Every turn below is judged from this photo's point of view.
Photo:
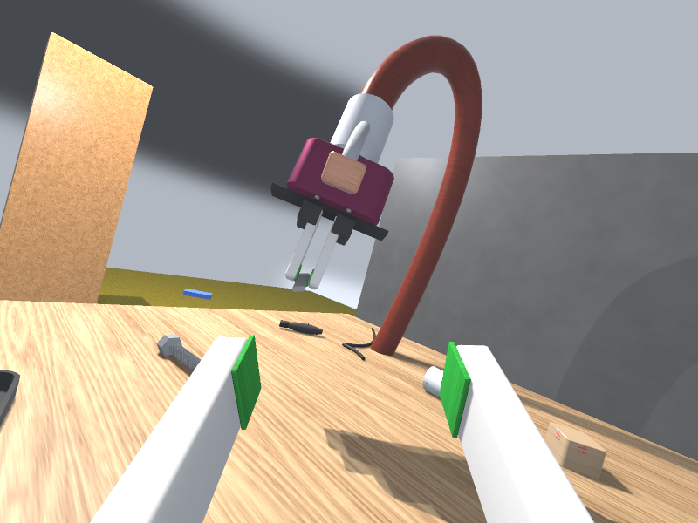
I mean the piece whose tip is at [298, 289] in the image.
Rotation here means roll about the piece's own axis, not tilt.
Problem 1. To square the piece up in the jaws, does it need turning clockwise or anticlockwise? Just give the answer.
clockwise
